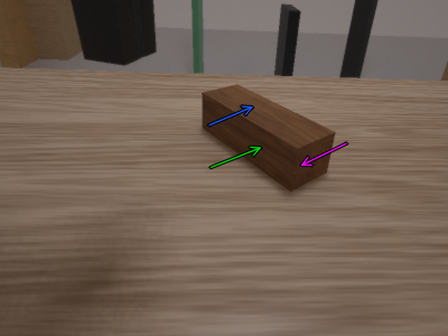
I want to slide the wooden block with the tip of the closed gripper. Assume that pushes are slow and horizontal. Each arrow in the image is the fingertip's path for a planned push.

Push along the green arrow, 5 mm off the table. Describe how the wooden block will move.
It slides, and turns counterclockwise by about 25° (seen from above).
